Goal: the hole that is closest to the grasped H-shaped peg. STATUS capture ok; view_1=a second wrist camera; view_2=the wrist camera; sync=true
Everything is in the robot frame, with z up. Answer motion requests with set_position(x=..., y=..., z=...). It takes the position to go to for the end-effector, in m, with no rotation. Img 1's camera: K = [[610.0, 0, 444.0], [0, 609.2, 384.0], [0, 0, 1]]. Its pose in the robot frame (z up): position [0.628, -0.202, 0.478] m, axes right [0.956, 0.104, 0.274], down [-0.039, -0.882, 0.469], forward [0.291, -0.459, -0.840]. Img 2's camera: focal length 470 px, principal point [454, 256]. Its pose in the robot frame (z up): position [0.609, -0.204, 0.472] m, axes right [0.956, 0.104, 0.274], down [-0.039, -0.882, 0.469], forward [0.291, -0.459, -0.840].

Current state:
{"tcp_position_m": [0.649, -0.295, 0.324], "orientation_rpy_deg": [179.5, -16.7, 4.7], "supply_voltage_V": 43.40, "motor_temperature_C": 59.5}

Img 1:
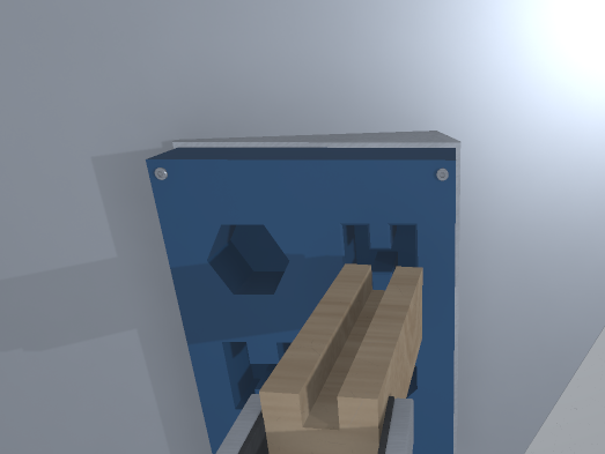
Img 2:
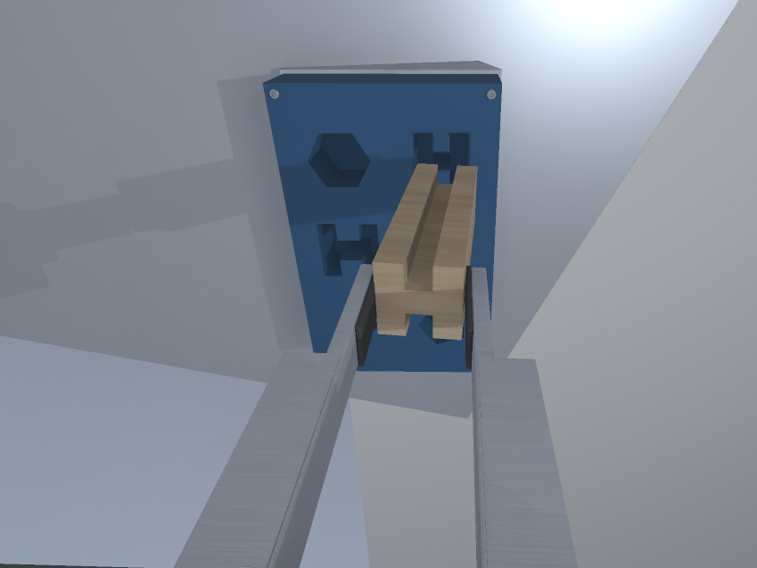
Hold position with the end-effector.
set_position(x=0.649, y=-0.295, z=0.324)
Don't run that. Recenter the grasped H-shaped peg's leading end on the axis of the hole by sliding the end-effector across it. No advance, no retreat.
set_position(x=0.644, y=-0.287, z=0.323)
